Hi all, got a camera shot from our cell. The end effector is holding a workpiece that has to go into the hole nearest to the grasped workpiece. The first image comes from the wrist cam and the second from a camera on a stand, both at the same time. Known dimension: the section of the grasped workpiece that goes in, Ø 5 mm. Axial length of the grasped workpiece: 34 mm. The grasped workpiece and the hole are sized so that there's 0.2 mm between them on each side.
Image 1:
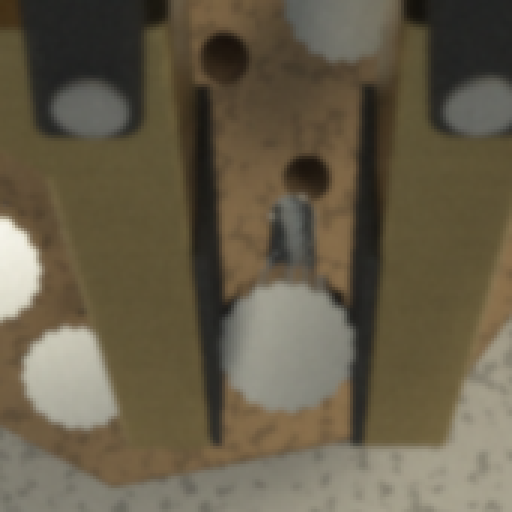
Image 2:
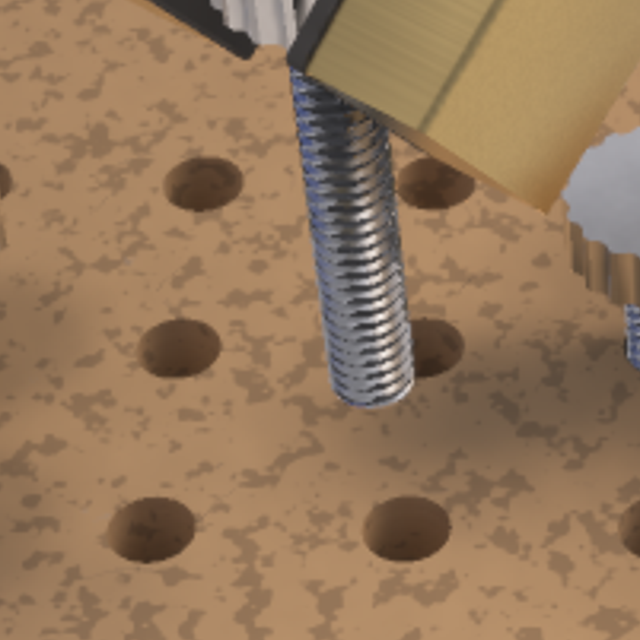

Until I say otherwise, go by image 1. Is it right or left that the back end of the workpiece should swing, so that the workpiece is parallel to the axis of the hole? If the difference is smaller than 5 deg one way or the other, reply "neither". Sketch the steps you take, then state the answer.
Tip at [294, 216]
30 mm back along its center line: [287, 330]
If it were straight, that would be at [287, 330]
The difference has a component of 0.0 px left
At about 11.27 px/mm, that's 0.0 / 11.27 = 0.0 mm
Its back end leans asin(0.0 / 30) = 0° that way
Answer: neither
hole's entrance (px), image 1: [307, 178]
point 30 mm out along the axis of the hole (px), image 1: [303, 279]
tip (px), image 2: [373, 381]
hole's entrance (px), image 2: [406, 528]
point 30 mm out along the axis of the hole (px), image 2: [364, 159]
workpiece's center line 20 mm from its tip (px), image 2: [341, 122]
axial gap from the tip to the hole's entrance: 12.1 mm
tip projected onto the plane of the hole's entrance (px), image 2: [389, 521]
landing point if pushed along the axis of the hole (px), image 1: [296, 179]
